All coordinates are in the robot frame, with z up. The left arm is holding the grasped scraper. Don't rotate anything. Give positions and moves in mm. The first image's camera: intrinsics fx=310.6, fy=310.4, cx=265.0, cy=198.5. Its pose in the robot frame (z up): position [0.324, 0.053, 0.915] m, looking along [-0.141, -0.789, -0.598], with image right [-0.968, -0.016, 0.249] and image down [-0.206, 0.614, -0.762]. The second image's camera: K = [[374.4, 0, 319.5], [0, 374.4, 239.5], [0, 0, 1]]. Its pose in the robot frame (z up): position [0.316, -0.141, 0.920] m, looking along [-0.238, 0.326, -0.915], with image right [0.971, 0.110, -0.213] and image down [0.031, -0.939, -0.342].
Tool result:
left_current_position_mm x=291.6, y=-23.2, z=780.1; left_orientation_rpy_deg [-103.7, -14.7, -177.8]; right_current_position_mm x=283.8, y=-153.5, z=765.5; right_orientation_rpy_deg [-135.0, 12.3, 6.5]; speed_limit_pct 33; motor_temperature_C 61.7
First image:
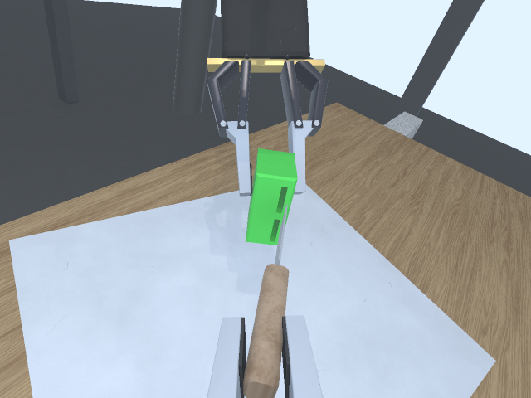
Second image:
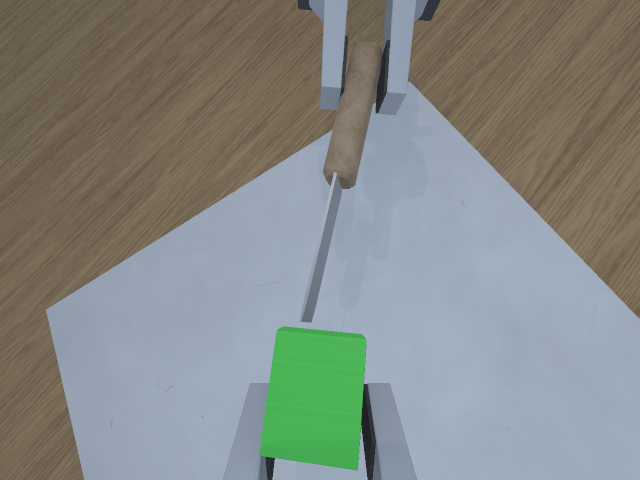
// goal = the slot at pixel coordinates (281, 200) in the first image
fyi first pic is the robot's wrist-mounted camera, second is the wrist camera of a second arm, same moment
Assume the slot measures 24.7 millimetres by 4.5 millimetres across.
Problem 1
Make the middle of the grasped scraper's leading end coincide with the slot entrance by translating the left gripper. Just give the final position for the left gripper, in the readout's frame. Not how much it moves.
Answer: x=296.1, y=-28.3, z=790.2
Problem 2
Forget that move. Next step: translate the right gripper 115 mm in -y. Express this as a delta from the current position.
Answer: x=0.0, y=-115.0, z=0.0
